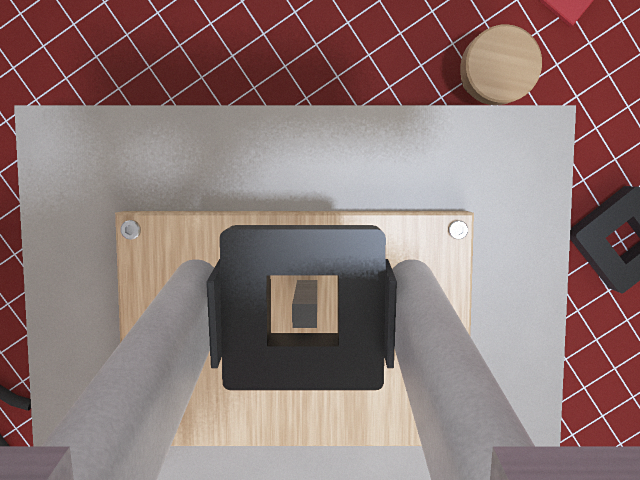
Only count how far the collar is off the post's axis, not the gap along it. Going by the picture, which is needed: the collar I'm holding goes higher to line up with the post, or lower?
lower
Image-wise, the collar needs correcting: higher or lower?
Lower
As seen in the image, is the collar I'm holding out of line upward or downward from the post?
upward
